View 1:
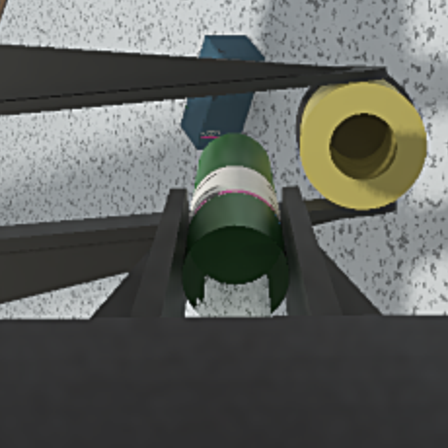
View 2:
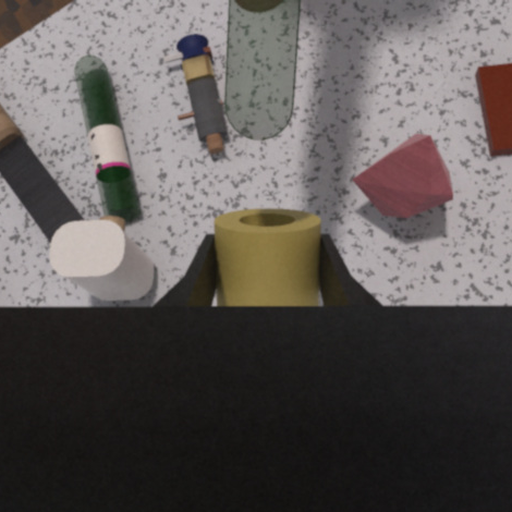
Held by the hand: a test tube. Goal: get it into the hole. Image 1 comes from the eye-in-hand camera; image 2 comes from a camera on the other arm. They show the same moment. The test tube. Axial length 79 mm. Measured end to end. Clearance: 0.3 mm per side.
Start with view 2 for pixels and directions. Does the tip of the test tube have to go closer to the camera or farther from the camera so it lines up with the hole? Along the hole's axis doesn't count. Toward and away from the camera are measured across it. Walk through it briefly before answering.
Tip at (257, 139), hole at (267, 219)
Gap along the axis ≈ 23.9 mm
Pushed straight in, it lands at (258, 247)
Its miss has a component of 27.8 px closer to the camera
Scale that way ≈ 1.02 px/mm
Offset = 27.8 / 1.02 = 27.3 mm
So: farther
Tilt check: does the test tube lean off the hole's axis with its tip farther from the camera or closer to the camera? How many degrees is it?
4 degrees closer
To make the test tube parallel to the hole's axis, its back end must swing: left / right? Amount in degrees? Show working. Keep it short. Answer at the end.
Tip at (257, 139)
20 mm back along its center line: (262, 40)
If it were straight, that would be at (256, 40)
The difference has a component of 6.4 px right
At about 4.89 px/mm, that's 6.4 / 4.89 = 1.3 mm
Its back end leans asin(1.3 / 20) = 4° that way, so its tip points left
So: 4 degrees left
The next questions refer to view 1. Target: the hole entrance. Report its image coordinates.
(363, 146)
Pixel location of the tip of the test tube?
(234, 162)
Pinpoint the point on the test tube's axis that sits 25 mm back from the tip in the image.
(234, 189)
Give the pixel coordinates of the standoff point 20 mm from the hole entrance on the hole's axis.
(367, 158)
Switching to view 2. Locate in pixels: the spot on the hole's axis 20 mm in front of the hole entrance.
(267, 143)
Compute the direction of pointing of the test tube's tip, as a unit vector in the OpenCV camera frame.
[-0.06, 0.97, 0.23]
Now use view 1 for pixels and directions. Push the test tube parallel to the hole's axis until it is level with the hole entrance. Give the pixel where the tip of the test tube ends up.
(241, 148)
